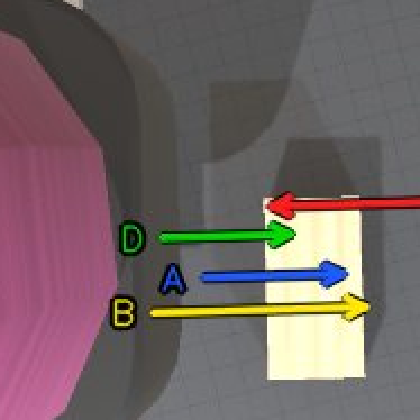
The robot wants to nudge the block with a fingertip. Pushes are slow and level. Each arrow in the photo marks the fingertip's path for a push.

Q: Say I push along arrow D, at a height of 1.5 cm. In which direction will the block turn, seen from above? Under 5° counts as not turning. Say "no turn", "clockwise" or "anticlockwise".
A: clockwise
